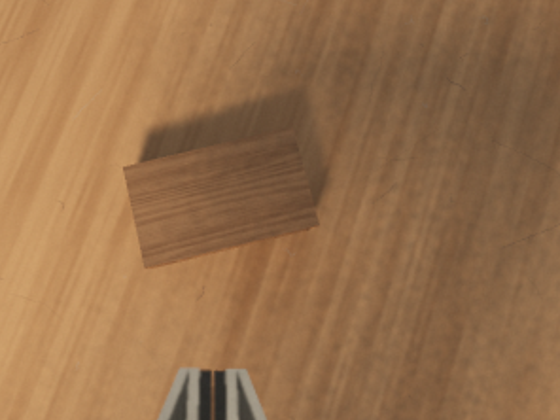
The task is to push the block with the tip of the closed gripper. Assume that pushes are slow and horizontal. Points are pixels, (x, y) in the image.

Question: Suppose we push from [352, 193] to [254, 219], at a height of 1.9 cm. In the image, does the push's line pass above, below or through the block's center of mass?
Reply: Below it

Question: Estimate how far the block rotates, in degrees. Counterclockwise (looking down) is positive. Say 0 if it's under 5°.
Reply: -28
